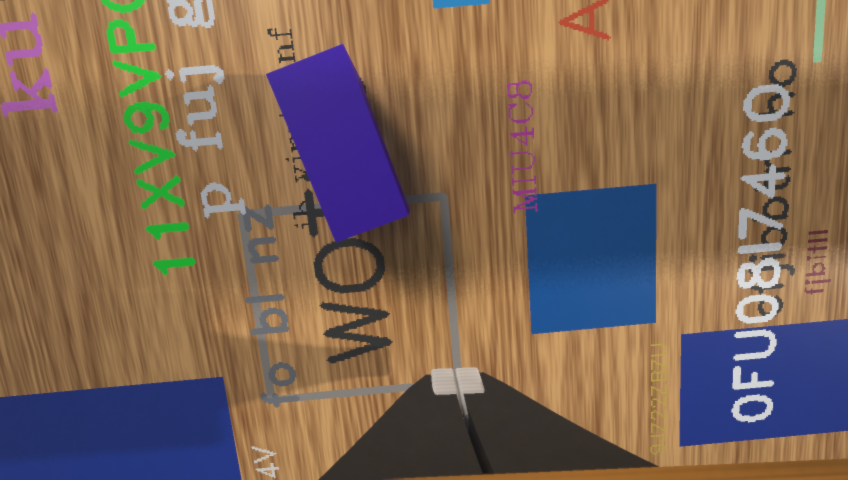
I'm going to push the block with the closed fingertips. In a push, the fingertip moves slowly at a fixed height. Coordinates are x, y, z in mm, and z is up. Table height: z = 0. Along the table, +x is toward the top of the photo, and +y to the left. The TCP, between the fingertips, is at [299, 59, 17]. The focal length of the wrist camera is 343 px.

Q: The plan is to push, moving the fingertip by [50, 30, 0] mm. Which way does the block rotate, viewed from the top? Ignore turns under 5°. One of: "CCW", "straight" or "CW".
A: CW

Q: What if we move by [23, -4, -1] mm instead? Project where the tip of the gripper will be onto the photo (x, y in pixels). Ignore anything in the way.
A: [469, 311]

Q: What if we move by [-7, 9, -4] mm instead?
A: [425, 396]
